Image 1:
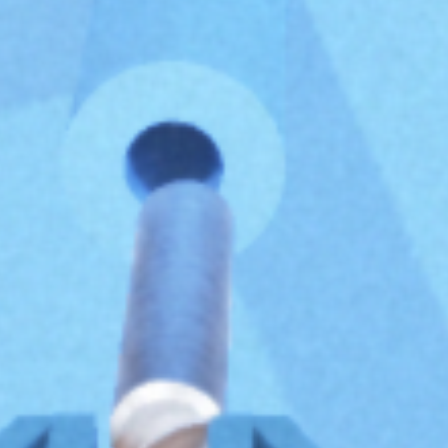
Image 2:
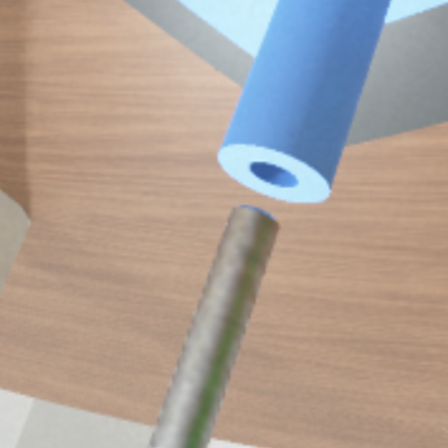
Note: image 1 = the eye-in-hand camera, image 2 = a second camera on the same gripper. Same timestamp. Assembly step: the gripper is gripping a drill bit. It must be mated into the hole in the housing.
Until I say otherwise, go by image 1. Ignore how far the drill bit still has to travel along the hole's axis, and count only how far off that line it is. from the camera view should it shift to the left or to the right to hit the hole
to the left

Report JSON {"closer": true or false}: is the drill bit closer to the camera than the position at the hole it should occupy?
{"closer": false}

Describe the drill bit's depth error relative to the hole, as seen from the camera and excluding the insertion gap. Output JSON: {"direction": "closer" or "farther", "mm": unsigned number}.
{"direction": "farther", "mm": 1}
